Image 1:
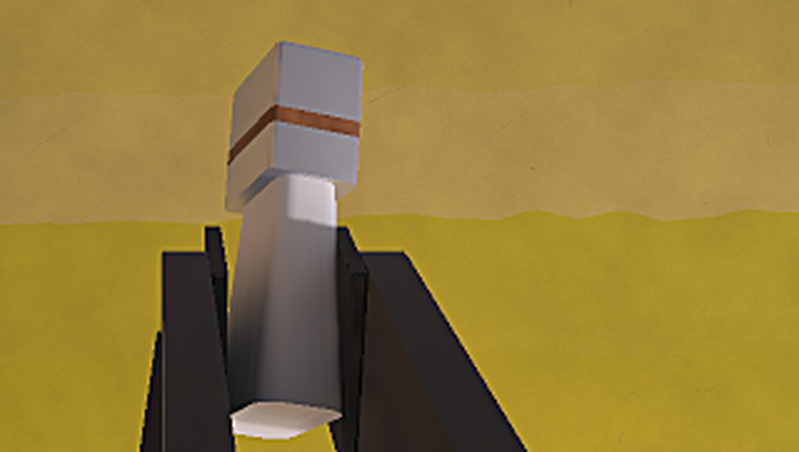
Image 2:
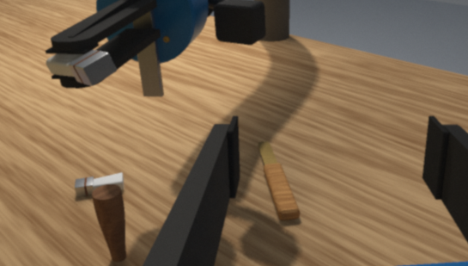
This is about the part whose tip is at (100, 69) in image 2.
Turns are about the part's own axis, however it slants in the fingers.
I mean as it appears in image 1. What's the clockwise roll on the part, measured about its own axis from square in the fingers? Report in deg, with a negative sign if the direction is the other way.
+16

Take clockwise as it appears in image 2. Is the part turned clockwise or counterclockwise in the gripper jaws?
Counterclockwise
